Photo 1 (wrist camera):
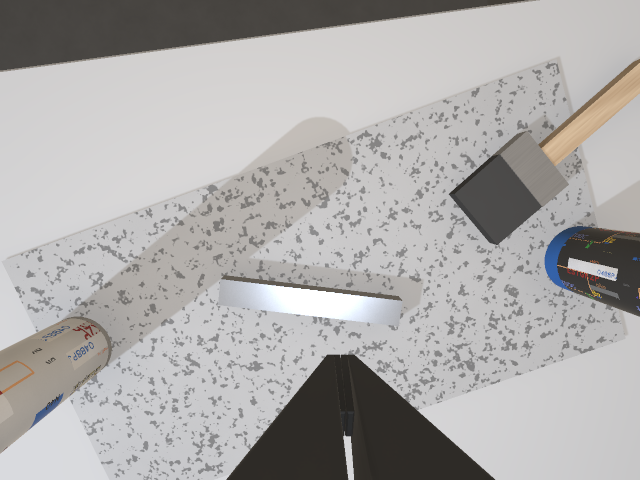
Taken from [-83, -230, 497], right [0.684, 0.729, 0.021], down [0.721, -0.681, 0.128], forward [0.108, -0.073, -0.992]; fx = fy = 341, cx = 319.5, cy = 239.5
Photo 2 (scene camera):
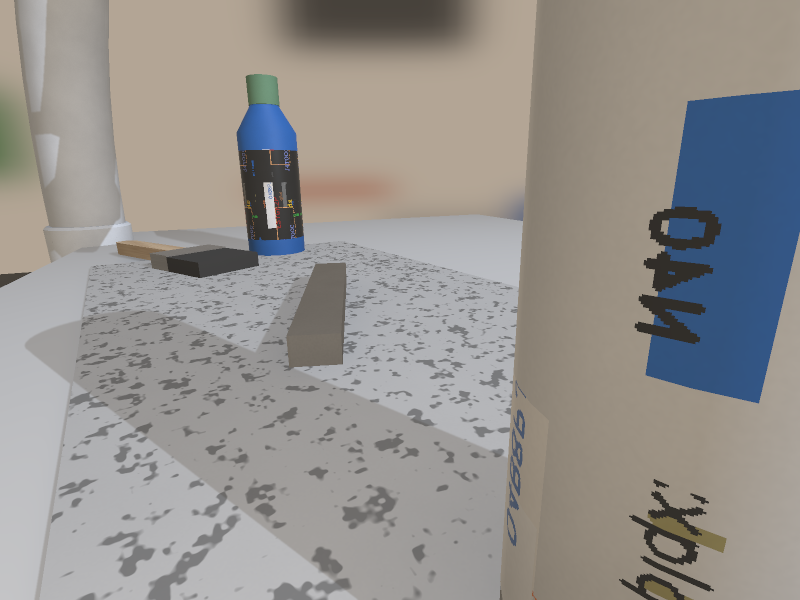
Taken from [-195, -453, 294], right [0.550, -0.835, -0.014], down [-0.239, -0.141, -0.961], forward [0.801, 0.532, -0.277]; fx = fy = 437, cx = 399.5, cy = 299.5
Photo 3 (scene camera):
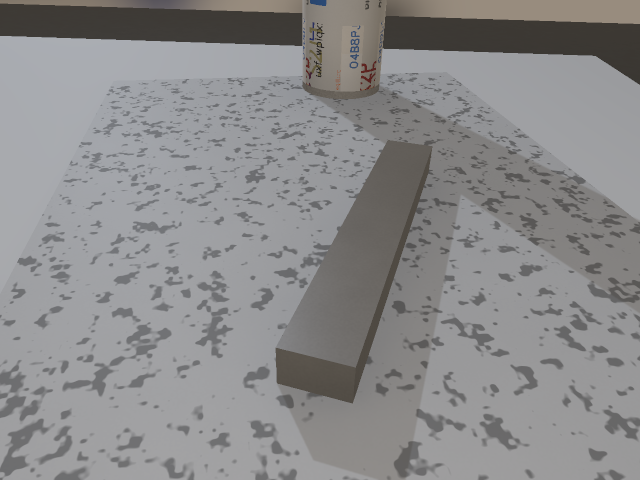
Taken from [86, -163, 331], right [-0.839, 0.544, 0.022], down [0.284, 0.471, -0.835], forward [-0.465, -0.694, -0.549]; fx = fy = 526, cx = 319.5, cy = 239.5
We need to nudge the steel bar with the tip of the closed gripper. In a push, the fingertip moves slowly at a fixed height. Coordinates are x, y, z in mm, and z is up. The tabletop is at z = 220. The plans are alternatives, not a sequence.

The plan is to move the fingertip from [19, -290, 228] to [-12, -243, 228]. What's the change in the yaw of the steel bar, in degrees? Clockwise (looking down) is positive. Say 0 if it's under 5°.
-31

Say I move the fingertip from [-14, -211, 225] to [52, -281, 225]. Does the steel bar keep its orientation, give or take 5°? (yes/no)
no

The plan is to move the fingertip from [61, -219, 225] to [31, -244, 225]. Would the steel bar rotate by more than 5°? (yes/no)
no

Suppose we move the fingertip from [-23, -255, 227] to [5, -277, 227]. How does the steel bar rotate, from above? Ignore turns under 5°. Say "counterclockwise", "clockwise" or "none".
clockwise

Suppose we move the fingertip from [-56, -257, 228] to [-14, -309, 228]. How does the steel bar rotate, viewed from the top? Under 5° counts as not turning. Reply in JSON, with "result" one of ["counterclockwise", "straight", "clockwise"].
{"result": "counterclockwise"}

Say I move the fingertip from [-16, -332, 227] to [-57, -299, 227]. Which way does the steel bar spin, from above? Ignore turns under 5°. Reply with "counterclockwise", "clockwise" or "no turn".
clockwise

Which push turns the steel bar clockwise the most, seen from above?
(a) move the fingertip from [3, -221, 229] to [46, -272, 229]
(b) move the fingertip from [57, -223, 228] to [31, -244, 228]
(a)

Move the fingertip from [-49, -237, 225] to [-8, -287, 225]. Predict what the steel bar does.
It slides, and turns clockwise by about 25° (seen from above).
